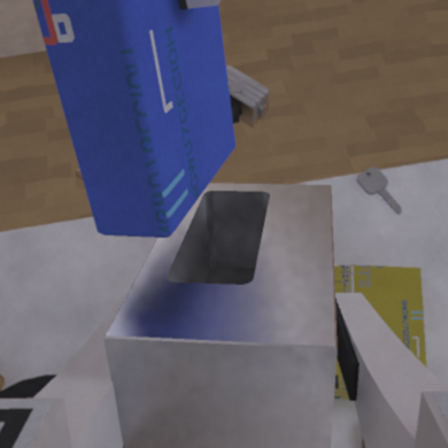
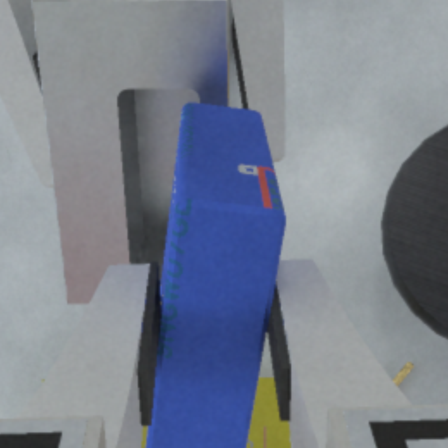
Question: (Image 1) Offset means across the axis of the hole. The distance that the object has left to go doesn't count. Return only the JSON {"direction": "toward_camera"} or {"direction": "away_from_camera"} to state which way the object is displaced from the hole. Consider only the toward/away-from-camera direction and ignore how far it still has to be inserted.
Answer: {"direction": "away_from_camera"}
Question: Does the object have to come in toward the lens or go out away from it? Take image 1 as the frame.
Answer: in
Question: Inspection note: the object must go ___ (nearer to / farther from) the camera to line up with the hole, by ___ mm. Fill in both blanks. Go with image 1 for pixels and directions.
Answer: Nearer to, 1.5 mm
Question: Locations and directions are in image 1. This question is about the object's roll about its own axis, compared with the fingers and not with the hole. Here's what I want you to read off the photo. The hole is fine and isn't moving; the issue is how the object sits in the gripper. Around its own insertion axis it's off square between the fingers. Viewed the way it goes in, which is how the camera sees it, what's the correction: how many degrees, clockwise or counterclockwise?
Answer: 9 degrees counterclockwise
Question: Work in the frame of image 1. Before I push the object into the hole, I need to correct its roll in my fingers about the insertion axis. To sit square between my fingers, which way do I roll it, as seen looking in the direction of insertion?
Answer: Counterclockwise
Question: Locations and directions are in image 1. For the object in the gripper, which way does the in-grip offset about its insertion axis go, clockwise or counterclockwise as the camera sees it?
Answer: clockwise
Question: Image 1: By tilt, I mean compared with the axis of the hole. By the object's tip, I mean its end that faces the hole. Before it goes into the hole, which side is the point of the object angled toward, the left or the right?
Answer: It's angled toward the right.
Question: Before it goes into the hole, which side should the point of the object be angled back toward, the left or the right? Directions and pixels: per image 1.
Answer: It should be angled back toward the left.
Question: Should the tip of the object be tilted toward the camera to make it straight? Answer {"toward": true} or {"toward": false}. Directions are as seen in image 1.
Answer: {"toward": true}
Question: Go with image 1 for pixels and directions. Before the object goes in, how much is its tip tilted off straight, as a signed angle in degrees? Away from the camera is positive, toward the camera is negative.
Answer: +2°
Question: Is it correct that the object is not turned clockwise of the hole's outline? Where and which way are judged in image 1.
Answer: No
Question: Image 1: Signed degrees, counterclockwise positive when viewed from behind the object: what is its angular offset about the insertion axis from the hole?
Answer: -9
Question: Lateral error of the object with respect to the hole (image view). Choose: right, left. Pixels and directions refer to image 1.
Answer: Left
